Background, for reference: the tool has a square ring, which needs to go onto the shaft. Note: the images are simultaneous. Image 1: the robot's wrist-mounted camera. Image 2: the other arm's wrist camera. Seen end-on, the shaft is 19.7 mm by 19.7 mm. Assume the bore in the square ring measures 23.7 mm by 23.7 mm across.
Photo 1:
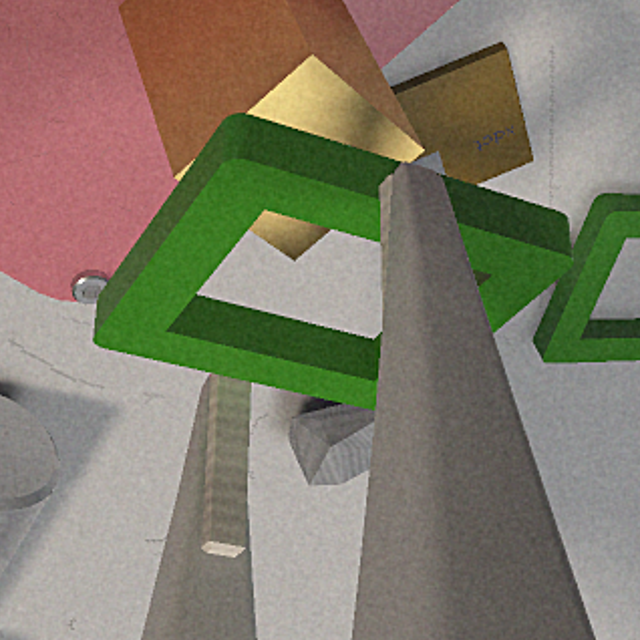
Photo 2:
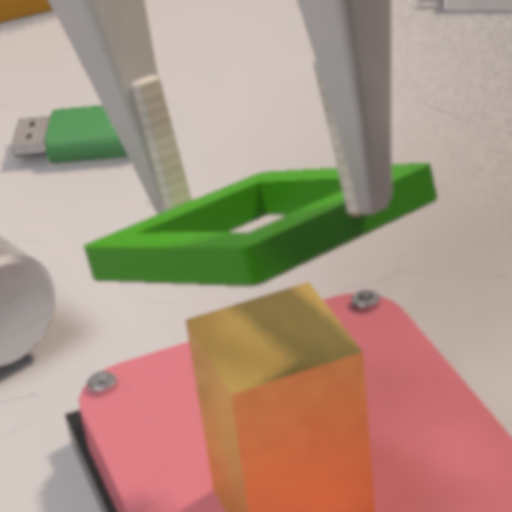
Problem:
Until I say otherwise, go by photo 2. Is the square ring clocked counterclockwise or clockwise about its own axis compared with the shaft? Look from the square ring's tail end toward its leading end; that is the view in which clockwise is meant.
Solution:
counterclockwise
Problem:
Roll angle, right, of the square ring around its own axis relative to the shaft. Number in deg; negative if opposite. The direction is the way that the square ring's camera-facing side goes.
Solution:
25
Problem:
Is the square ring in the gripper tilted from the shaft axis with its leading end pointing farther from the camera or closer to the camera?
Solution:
closer
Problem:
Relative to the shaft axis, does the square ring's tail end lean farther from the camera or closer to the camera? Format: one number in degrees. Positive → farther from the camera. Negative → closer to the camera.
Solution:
20
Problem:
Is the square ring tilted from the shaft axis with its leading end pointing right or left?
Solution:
right
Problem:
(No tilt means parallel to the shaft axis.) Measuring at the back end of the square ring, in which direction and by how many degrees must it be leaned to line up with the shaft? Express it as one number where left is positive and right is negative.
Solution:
-7°
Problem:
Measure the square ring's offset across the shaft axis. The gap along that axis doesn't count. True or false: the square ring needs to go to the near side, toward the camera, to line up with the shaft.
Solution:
True
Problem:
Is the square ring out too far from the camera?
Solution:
Yes
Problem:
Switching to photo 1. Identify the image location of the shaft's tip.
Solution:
[302, 163]
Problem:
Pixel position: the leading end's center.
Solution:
[324, 259]
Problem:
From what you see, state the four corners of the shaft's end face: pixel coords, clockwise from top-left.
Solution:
[173, 177], [312, 54], [424, 150], [294, 261]
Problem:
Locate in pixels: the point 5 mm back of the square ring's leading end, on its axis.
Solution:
[324, 302]
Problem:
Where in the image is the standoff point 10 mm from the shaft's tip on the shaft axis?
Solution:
[328, 222]
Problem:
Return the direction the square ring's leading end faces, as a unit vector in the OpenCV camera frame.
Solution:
[-0.02, -0.82, 0.57]
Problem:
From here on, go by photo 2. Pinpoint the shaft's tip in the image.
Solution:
[271, 335]
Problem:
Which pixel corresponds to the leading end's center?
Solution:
[263, 240]
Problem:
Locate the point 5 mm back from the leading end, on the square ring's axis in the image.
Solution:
[254, 206]
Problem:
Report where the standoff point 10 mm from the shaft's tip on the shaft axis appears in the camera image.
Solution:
[264, 277]
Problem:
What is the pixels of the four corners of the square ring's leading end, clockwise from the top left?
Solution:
[88, 281], [269, 203], [443, 198], [255, 288]
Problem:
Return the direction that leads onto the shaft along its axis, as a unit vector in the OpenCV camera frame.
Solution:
[0.11, 0.80, 0.59]
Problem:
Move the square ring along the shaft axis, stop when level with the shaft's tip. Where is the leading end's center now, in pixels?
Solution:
[274, 327]
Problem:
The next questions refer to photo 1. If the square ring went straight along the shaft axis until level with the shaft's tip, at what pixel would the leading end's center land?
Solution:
[286, 168]
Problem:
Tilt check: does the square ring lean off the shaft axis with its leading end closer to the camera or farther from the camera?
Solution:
closer
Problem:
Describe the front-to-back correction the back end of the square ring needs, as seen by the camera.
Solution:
Leaning toward the camera
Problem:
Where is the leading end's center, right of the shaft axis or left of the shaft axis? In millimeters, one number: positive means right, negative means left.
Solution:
-1.8
